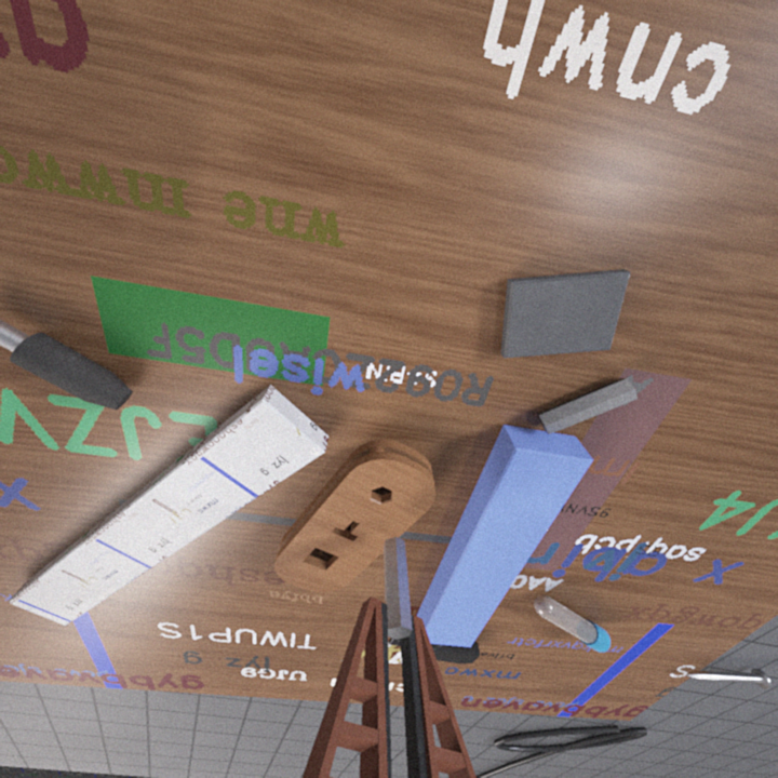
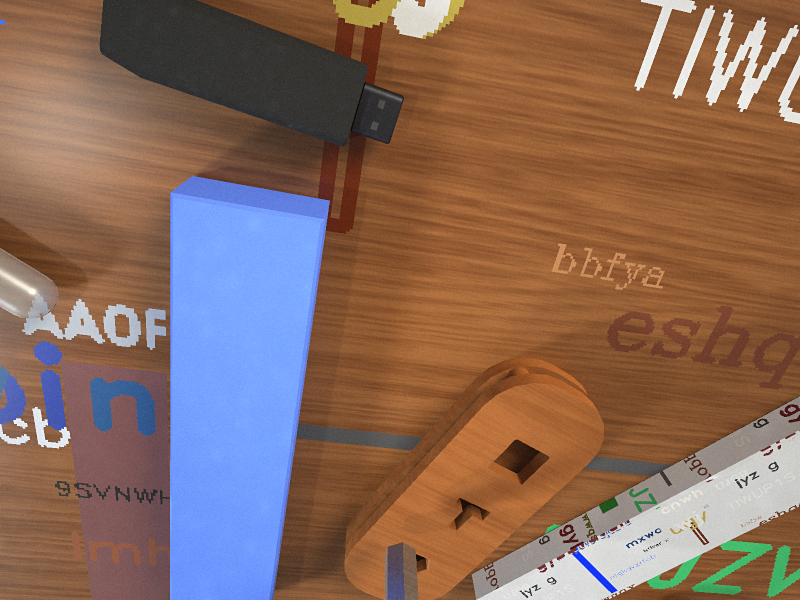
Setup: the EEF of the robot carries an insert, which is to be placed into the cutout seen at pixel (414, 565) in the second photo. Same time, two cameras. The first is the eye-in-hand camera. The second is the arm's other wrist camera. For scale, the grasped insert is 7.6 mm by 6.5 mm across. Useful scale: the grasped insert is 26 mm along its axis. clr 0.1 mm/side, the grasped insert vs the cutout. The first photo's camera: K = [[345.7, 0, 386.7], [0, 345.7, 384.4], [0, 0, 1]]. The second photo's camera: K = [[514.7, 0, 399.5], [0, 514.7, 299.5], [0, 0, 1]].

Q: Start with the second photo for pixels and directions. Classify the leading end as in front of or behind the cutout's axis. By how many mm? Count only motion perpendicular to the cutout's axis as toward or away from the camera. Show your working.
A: The second photo: leading end at (400, 553), cutout at (414, 565)
The first photo: leading end at (394, 543), cutout at (381, 495)
Let g be the gap along the axis, d the offset away from the second photo's camera, and s the offset to the right in the second photo
s ≈ -3.3 mm
In the second photo it looks -2.6 mm out along the axis: 0.81 g + 0.58 d + 0.01 s = -2.6
In the first photo it looks 15.3 mm out along the axis: 0.74 g - 0.67 d + 0.04 s = 15.3
Solving: g = 7.4 mm, d = -14.8 mm
Final answer: In front, 14.8 mm
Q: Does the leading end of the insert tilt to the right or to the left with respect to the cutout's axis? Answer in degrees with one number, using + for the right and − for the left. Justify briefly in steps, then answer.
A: Leading end at (400, 553)
10 mm back along its center line: (401, 594)
If it were straight, that would be at (402, 595)
The difference has a component of 1.1 px to the left
At about 4.71 px/mm, that's 1.1 / 4.71 = 0.2 mm
Its rear end leans asin(0.2 / 10) = 1° that way, so its leading end points to the right
Final answer: 1
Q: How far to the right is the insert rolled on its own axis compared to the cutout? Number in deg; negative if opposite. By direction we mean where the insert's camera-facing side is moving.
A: 4
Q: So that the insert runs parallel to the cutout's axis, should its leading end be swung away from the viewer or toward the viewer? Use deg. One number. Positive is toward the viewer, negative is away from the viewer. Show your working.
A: Leading end at (400, 553)
10 mm back along its center line: (401, 594)
If it were straight, that would be at (402, 595)
The difference has a component of 1.2 px toward the viewer
At about 2.97 px/mm, that's 1.2 / 2.97 = 0.4 mm
Its rear end leans asin(0.4 / 10) = 2° that way, so its leading end points away from the viewer
Final answer: 2
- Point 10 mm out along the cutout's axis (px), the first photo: (381, 521)
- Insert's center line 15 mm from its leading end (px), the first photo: (396, 590)
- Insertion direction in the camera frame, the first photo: [-0.01, -0.50, 0.87]
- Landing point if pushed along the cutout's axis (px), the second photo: (398, 526)
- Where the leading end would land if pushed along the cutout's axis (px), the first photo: (393, 524)
